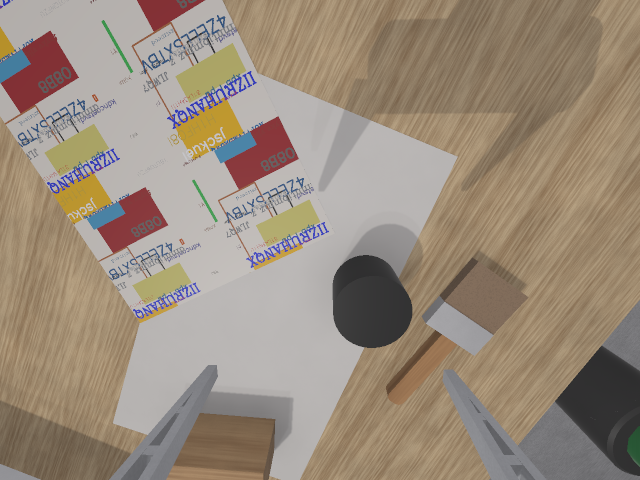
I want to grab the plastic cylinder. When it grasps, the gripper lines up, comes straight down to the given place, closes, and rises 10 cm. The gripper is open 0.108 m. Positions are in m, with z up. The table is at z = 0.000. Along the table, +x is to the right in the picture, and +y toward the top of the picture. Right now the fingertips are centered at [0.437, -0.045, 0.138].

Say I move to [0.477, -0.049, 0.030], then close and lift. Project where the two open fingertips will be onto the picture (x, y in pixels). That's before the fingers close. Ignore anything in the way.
[311, 289] and [443, 290]

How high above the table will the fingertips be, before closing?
0.030 m

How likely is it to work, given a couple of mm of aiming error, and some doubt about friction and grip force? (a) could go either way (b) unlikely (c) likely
c
